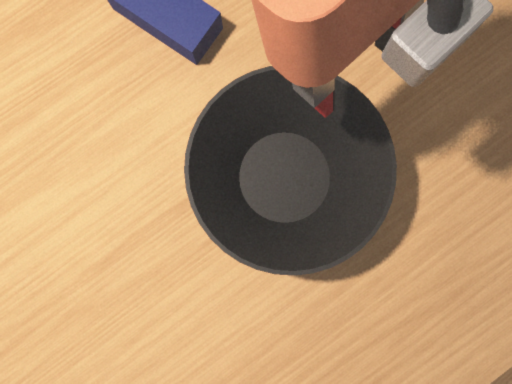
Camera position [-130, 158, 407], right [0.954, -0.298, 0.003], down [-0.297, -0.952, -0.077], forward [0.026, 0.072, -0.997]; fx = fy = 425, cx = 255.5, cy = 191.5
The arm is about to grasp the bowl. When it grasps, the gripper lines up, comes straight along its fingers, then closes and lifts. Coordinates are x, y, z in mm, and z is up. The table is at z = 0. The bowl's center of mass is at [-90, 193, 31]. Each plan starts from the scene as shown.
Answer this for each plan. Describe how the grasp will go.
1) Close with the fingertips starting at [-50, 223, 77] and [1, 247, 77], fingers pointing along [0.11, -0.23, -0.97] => The fingers miss it, and close on air.
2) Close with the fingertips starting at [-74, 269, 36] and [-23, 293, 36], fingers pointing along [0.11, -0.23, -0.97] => A finger hits the bowl on the way in.
